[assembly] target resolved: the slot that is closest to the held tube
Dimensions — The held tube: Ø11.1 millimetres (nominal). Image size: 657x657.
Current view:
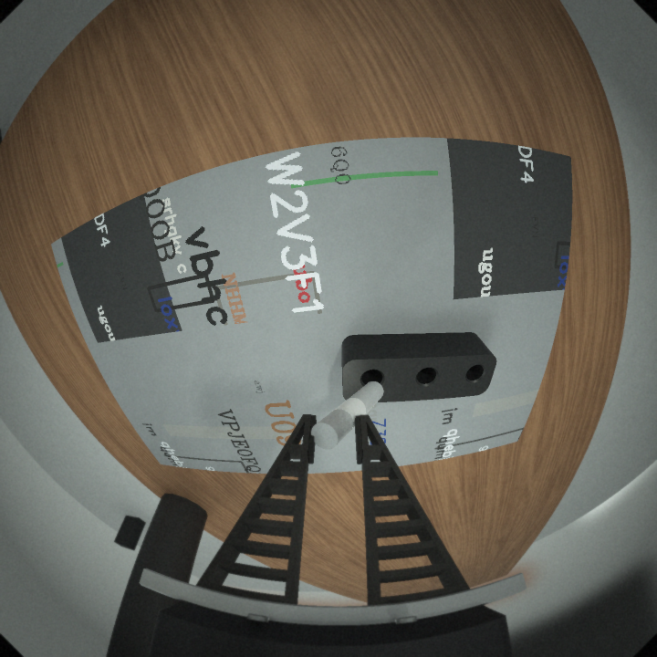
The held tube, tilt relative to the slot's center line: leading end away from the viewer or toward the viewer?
Away
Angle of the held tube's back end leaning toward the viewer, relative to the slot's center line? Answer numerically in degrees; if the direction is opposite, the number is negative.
+26
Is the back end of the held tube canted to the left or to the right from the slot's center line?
Left
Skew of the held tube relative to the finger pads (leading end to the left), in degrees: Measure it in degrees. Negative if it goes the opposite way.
-25
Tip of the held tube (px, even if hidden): (374, 390)
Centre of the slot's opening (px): (372, 379)
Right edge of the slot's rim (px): (382, 377)
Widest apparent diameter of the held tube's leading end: 18 px
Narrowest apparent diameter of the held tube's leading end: 16 px
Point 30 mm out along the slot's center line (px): (378, 415)
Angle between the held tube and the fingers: 34 degrees
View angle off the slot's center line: 38 degrees
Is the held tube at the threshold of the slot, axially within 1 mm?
No
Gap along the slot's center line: 10.1 mm
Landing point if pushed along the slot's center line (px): (372, 379)
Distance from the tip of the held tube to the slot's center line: 0.1 mm
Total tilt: 32 degrees
